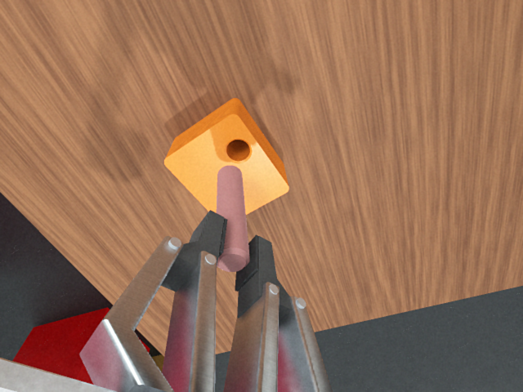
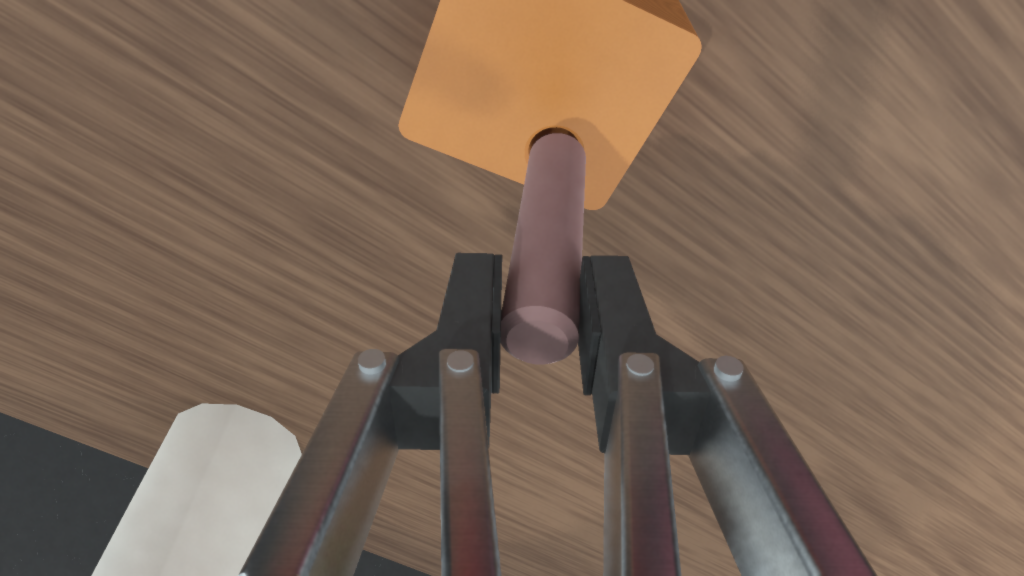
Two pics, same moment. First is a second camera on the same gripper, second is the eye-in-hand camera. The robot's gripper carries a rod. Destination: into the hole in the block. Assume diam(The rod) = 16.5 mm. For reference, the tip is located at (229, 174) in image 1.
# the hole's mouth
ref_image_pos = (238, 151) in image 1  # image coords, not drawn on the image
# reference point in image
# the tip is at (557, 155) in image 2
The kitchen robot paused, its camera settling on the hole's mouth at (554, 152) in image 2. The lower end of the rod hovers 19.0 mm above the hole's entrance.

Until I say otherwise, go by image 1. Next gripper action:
Tilt the rod's rear end 4° left and 2° toward the camera, pivoting on its tip. Shift the rod 5 mm right and 8 mm toward the camera. Then guide it straight in.
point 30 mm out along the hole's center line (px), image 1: (237, 172)
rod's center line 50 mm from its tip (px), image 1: (231, 224)
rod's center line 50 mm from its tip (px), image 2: (546, 259)
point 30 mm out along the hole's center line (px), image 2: (555, 203)
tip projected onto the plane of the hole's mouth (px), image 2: (556, 126)
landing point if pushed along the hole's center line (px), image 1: (230, 161)
